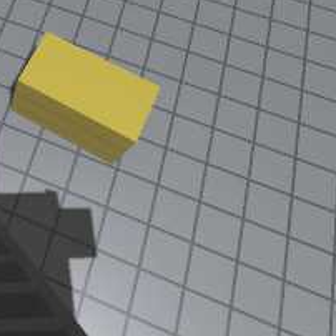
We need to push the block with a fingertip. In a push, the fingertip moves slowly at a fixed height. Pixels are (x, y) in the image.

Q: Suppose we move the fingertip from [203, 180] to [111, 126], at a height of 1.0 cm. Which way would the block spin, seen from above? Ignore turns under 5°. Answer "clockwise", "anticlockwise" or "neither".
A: neither
